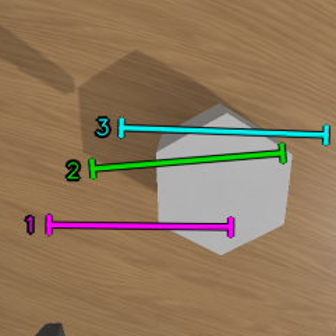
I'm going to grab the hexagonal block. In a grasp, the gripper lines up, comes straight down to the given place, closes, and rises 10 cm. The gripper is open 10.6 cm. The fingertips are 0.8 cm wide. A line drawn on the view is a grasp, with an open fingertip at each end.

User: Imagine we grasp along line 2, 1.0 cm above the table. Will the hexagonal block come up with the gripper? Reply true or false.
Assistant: true
